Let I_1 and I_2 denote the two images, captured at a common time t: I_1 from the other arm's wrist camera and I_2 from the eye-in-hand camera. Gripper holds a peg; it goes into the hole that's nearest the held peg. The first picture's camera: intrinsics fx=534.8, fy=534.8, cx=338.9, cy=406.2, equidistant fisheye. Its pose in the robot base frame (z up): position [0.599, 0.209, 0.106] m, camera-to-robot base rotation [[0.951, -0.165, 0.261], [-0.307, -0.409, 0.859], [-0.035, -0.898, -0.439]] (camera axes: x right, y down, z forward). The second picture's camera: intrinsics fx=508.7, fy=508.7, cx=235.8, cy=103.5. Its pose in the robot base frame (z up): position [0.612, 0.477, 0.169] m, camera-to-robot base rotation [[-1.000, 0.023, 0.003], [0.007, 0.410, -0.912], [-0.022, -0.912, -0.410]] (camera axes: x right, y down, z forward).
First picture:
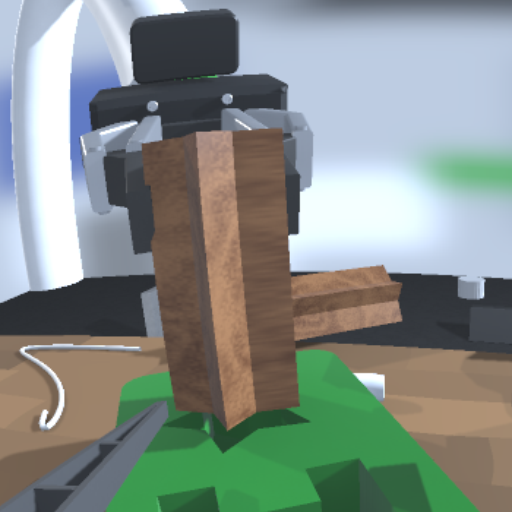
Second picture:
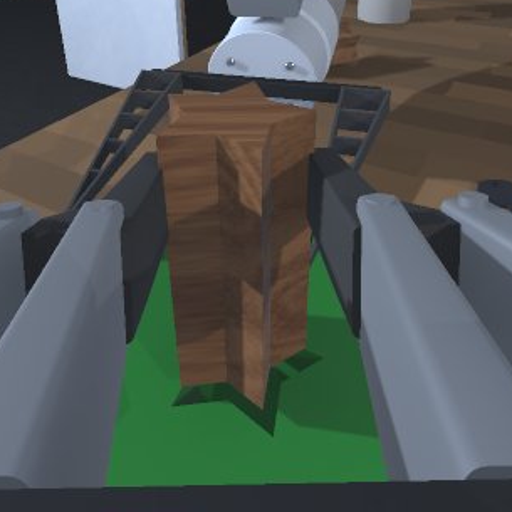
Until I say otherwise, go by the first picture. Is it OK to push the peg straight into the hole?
Yes. It's lined up and straight, so slide it straight in.
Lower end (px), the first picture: (239, 399)
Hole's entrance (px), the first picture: (238, 412)
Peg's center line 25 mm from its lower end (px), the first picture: (231, 324)
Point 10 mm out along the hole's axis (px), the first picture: (234, 384)
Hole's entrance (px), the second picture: (242, 359)
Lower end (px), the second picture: (238, 349)
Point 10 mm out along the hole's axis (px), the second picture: (241, 336)
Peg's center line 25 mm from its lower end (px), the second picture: (236, 288)
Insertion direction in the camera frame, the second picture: [0.02, 0.91, 0.41]
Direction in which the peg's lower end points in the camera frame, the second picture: [0.02, 0.91, 0.42]
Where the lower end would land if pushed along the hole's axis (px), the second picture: (238, 359)
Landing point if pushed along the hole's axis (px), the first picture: (241, 412)
